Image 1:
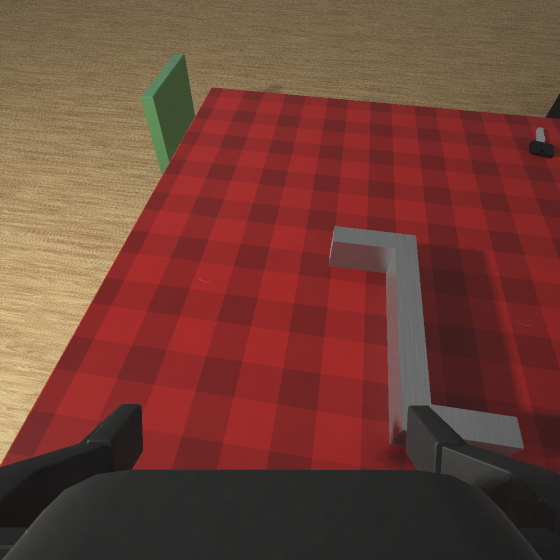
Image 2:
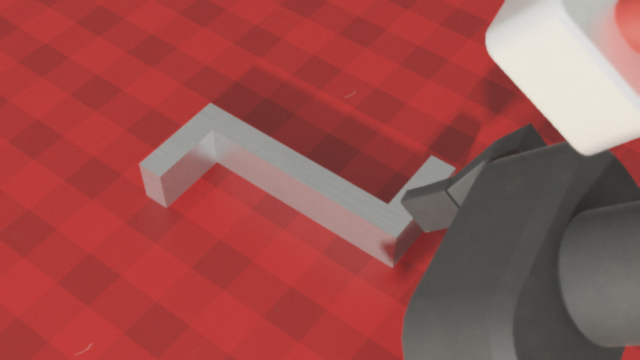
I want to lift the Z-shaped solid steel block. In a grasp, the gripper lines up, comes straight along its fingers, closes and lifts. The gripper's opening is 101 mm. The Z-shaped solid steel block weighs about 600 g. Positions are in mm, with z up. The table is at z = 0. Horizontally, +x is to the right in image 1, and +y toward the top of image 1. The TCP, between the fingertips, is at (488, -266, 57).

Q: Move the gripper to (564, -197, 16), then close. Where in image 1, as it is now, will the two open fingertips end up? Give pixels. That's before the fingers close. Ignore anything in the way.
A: (320, 328) and (494, 329)

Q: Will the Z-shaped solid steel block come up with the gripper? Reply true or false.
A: true

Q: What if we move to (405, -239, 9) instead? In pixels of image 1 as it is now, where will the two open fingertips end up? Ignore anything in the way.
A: (19, 402) and (213, 403)

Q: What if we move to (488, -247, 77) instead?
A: (139, 357) and (410, 359)
